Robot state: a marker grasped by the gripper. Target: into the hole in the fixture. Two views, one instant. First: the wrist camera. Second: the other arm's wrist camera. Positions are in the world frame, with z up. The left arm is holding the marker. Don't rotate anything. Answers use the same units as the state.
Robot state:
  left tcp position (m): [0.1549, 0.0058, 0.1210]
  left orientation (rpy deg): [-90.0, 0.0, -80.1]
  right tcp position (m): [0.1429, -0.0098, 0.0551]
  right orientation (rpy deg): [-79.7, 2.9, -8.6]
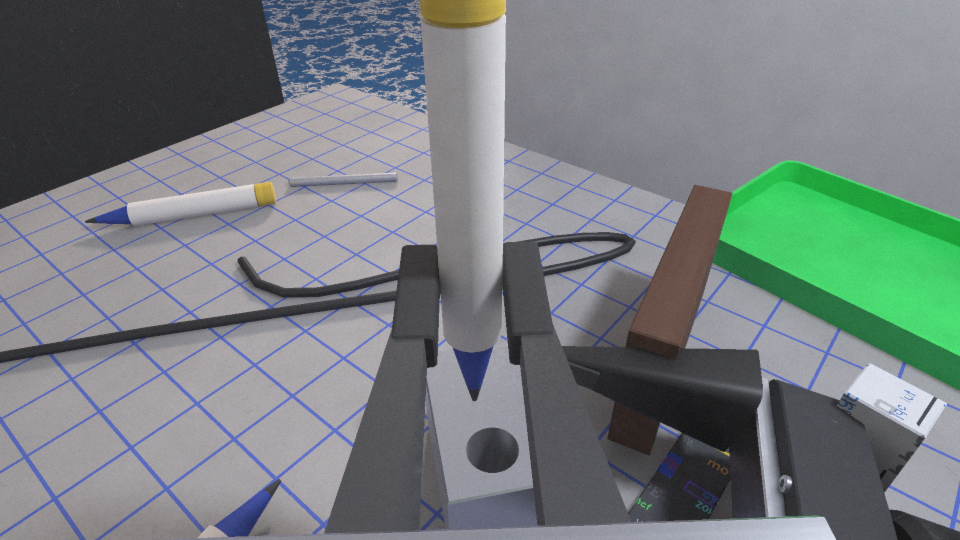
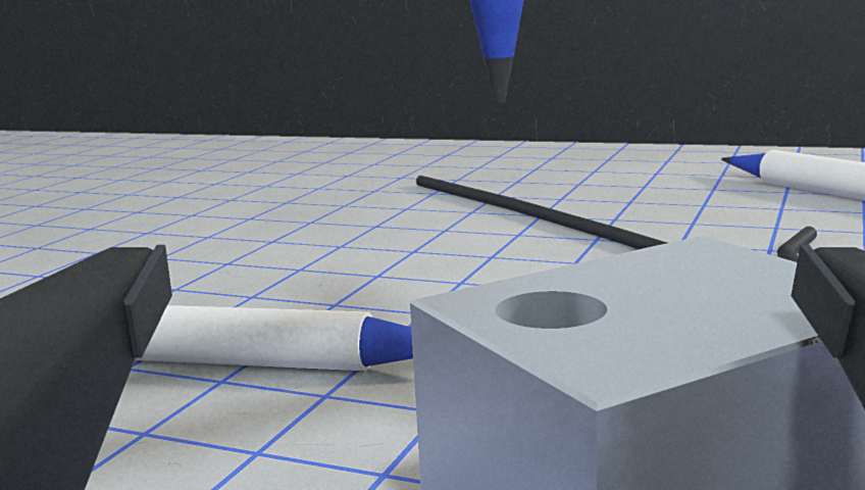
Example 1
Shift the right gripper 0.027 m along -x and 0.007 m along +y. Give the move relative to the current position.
[-0.0270, 0.0070, 0.0000]

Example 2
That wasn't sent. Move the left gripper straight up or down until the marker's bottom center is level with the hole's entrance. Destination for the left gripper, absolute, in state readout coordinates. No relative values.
[0.1549, 0.0058, 0.0898]
